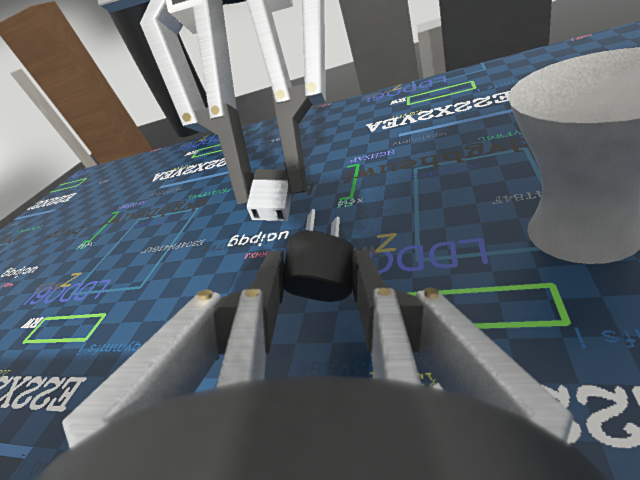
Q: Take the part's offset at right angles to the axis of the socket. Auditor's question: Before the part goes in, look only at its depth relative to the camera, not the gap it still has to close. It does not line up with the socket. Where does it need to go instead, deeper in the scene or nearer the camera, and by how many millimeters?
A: Deeper in the scene, 10 mm
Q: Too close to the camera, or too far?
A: Too close.
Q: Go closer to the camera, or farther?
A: Farther.
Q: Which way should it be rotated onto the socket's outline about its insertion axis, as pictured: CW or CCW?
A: CCW
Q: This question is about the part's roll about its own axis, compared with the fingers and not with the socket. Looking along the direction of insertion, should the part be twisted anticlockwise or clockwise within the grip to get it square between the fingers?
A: anticlockwise
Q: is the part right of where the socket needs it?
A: yes
